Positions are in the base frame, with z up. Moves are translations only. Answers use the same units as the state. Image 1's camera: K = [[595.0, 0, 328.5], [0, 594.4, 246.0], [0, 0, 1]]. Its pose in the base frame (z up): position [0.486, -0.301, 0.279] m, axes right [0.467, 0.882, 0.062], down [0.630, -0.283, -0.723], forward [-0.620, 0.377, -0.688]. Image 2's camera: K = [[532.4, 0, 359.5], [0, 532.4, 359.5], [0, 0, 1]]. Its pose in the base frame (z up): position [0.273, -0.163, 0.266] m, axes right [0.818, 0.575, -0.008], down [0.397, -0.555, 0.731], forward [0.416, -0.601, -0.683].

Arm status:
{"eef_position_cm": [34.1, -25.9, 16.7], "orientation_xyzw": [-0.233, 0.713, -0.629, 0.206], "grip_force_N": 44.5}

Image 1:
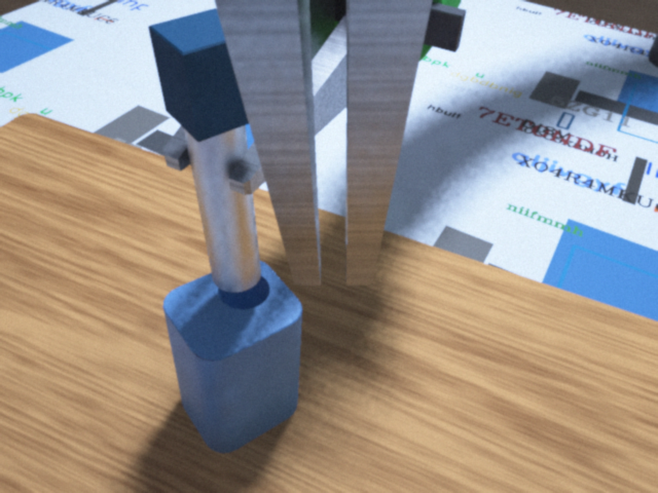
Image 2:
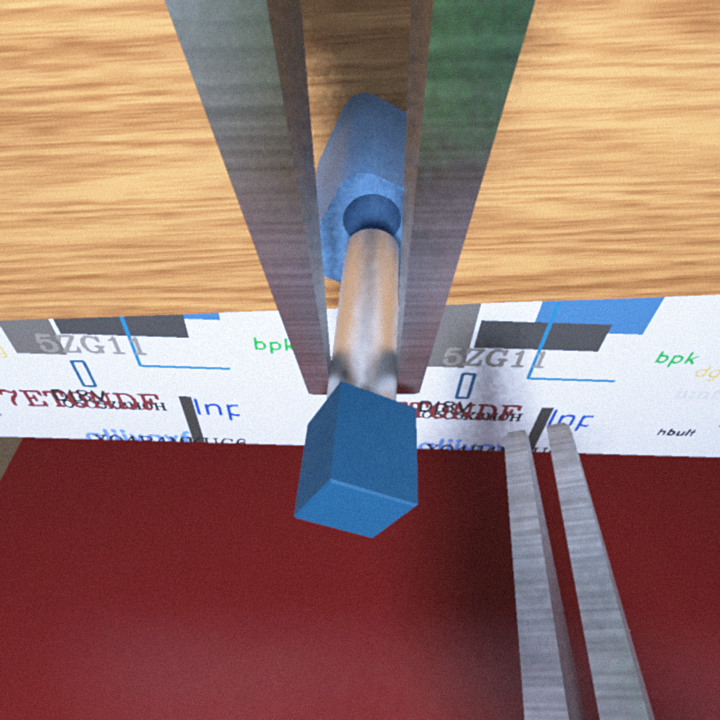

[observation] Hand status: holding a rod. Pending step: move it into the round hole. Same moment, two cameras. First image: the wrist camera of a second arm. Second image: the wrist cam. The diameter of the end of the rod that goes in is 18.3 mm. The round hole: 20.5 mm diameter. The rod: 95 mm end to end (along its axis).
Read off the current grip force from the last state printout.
44.5 N
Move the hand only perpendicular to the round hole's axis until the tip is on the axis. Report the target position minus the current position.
[-0.2, 0.3, 0.0]
